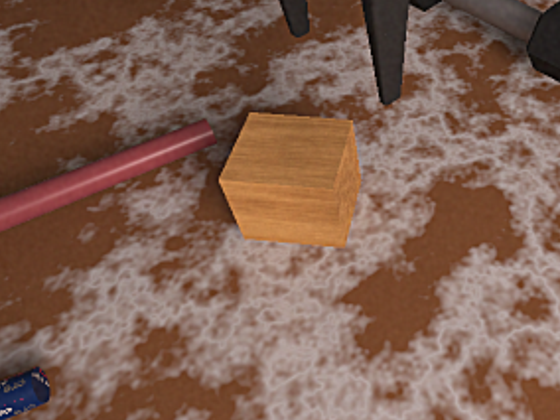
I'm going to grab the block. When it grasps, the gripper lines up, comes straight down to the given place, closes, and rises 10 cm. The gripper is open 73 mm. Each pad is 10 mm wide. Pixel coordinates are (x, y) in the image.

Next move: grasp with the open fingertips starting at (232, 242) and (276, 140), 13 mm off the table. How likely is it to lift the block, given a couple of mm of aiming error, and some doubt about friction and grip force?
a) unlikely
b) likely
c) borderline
b
